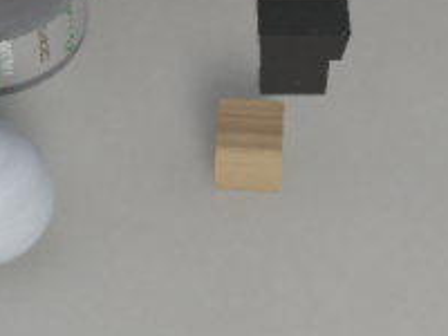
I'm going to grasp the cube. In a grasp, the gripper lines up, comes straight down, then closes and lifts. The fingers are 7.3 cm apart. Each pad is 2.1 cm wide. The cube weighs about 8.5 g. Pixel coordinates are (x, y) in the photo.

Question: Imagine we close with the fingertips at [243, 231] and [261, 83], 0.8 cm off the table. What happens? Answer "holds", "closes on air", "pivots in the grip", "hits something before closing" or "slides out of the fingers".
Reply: holds
